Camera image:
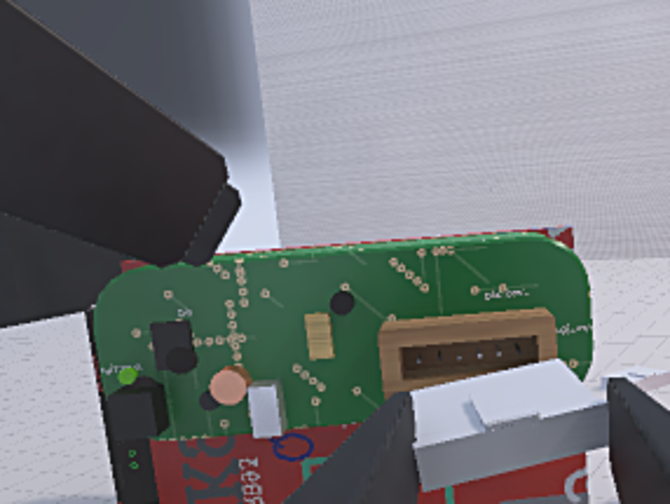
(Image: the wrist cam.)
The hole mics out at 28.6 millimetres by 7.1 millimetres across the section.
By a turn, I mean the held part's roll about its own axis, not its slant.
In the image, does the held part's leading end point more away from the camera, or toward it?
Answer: away

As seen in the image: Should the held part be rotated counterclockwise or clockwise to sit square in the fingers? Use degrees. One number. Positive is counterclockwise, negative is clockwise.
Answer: -5
